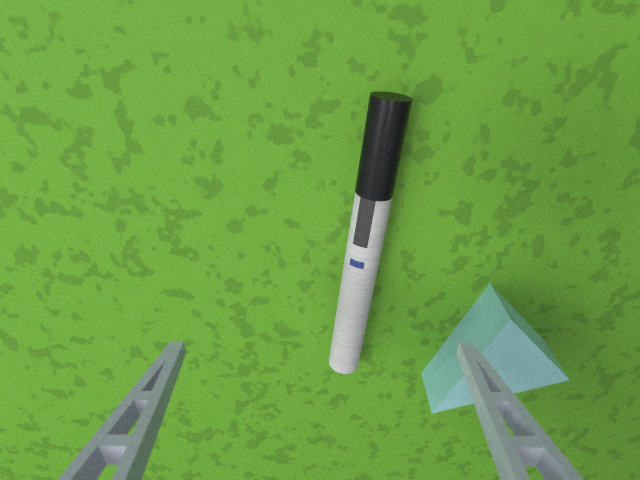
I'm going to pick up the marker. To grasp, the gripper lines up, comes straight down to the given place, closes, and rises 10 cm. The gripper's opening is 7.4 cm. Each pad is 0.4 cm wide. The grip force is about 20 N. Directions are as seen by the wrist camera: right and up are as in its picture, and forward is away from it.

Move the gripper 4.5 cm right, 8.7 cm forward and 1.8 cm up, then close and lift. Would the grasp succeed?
Yes

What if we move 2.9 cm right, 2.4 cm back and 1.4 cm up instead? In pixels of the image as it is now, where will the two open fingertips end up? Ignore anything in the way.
[282, 311] and [627, 311]

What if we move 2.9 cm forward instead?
[212, 325] and [429, 326]

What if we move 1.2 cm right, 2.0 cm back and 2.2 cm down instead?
[209, 463] and [537, 464]

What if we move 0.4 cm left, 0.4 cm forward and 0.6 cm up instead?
[174, 322] and [438, 322]

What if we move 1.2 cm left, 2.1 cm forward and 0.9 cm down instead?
[167, 360] and [398, 360]

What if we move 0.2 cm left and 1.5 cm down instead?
[177, 400] and [449, 401]
